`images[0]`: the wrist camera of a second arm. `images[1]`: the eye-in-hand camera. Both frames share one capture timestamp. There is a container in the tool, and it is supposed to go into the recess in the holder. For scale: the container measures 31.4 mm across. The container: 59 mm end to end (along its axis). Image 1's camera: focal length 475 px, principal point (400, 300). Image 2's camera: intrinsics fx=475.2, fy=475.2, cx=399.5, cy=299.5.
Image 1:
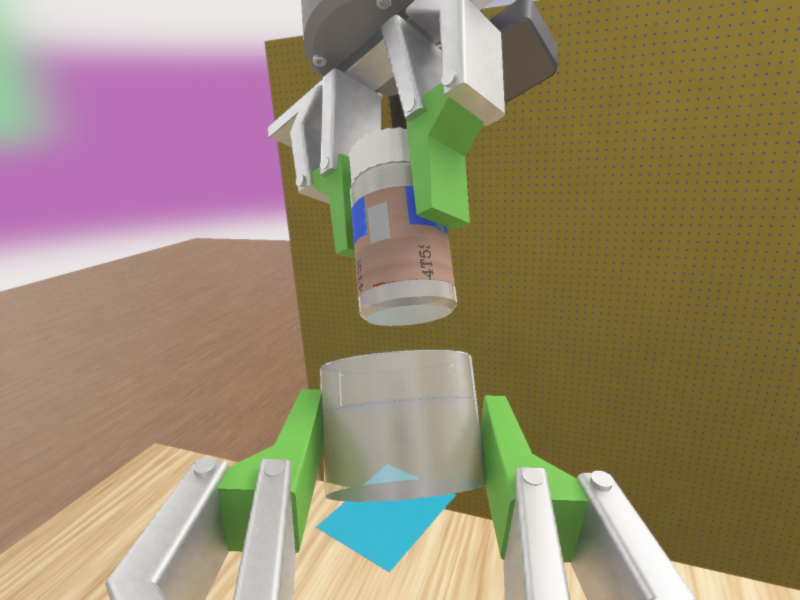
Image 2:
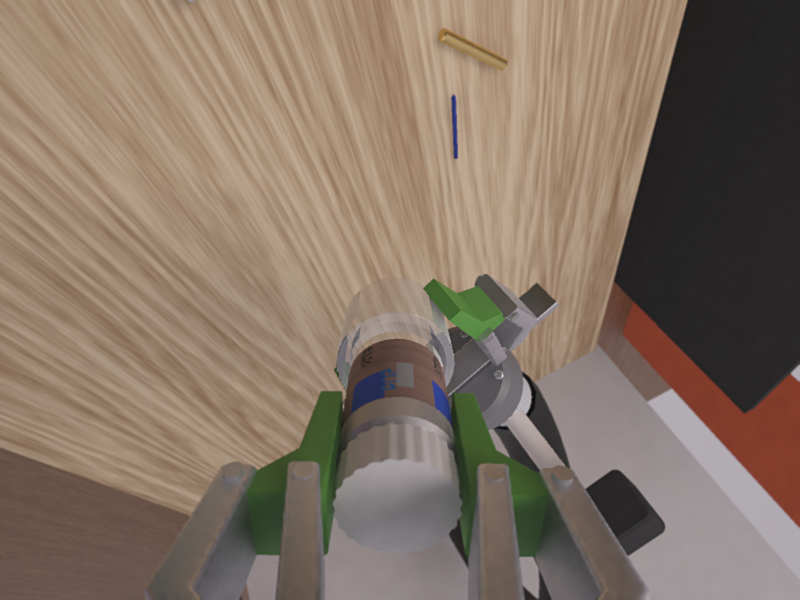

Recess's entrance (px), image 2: (395, 365)
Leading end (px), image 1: (409, 315)
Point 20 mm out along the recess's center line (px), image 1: (390, 299)
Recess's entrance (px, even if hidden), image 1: (395, 363)
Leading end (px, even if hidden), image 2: (396, 368)
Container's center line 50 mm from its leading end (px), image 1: (394, 176)
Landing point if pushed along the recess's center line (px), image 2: (395, 346)
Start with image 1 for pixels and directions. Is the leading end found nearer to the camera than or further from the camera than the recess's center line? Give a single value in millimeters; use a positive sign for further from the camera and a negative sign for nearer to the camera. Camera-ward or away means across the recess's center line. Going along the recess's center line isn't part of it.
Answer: 6
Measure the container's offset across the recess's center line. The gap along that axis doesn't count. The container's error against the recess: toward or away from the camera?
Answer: Away
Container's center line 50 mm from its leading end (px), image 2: (397, 479)
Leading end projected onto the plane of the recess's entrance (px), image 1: (413, 364)
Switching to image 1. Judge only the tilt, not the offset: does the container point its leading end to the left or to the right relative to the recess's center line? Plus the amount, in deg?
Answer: Right, 1 degree
